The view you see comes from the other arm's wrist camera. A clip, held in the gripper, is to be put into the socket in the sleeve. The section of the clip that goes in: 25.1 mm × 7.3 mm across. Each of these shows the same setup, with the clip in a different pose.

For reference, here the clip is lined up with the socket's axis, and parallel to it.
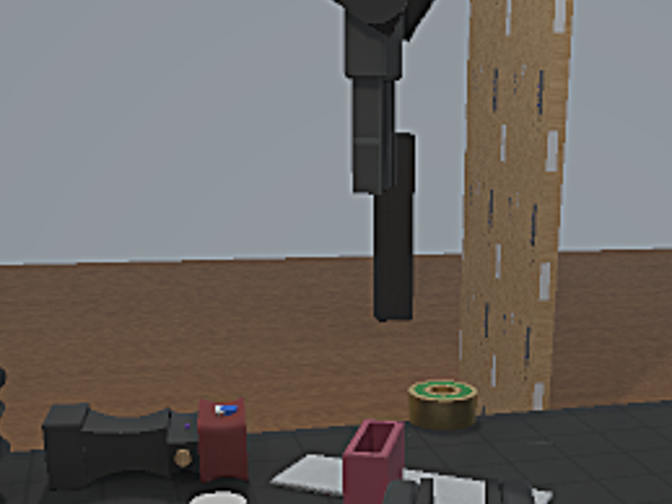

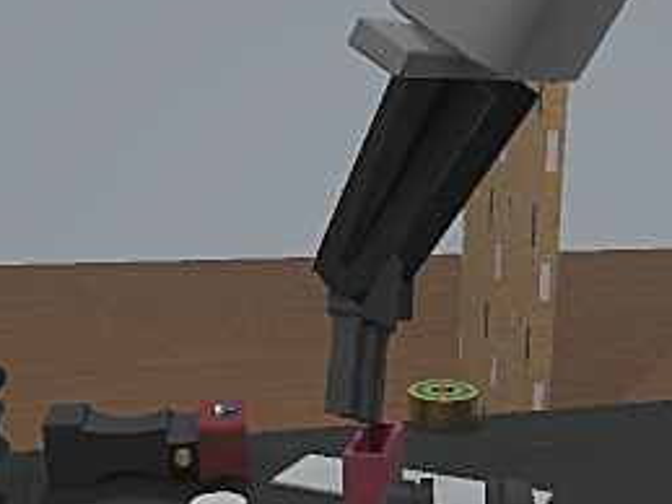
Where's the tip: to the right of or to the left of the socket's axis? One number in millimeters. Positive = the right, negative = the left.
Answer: -5.9
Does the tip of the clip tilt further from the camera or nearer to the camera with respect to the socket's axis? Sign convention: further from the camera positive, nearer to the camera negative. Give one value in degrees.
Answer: -24
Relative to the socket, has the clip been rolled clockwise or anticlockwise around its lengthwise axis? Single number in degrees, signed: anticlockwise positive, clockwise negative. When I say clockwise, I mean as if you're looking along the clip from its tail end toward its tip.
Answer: -14
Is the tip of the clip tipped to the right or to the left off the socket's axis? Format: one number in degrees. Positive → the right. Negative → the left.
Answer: -5

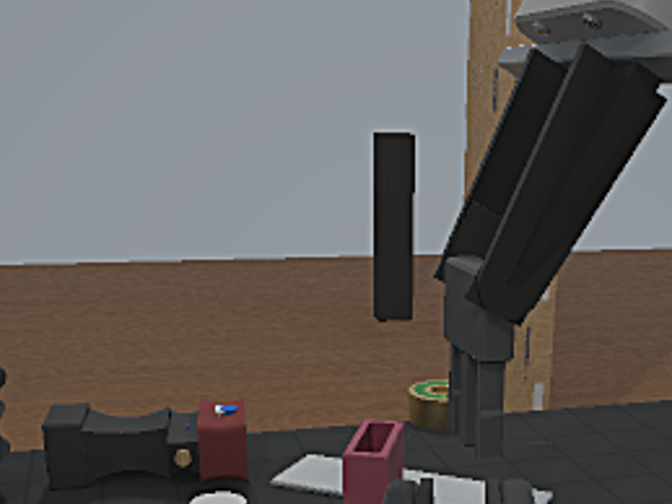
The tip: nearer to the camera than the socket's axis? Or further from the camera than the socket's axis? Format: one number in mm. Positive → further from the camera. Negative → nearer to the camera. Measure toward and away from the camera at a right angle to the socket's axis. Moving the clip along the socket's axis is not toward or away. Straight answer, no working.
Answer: -4.6
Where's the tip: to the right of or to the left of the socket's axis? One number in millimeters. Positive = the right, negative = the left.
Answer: +27.9
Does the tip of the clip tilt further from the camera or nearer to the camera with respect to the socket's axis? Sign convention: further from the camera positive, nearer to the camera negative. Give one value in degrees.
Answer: 0
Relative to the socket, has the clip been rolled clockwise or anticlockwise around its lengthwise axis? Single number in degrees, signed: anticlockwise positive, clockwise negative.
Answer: +27
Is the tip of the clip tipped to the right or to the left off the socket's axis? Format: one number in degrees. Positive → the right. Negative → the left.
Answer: 0

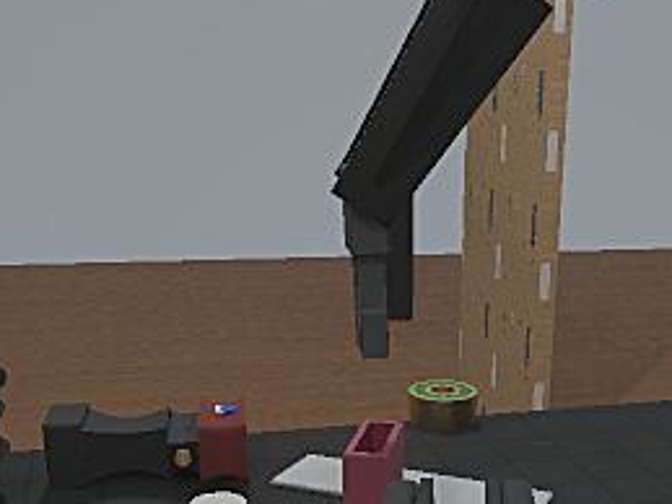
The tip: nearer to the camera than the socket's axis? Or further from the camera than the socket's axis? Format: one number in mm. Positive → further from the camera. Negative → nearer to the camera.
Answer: +2.3
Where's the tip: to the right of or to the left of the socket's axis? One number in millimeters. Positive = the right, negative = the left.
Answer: -0.6
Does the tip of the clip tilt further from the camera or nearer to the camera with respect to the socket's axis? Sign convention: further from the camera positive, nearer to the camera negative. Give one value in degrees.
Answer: -4
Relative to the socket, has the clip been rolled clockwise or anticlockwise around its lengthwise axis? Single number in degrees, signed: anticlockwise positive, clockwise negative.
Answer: +15
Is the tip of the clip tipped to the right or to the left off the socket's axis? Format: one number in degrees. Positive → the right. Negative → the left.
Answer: +3

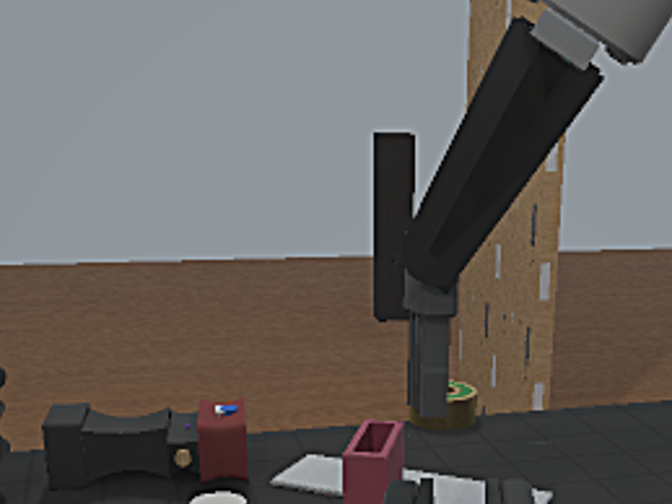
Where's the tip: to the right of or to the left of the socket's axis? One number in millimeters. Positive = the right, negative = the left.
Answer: +14.3
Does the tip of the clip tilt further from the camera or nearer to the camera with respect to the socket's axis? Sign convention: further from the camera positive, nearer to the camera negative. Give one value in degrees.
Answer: -9
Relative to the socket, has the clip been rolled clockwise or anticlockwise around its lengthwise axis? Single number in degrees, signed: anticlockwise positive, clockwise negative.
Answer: +18
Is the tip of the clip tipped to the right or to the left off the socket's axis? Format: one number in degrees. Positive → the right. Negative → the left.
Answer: -1
